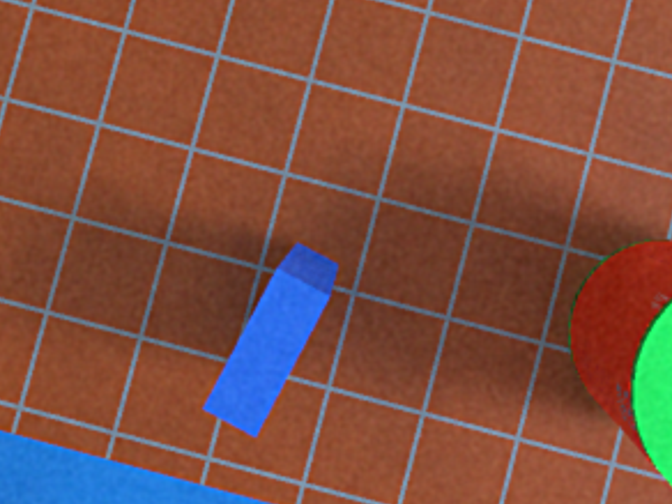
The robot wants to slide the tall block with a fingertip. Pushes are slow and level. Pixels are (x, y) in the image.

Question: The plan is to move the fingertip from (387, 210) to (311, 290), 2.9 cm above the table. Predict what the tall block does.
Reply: It slides along with almost no turn.
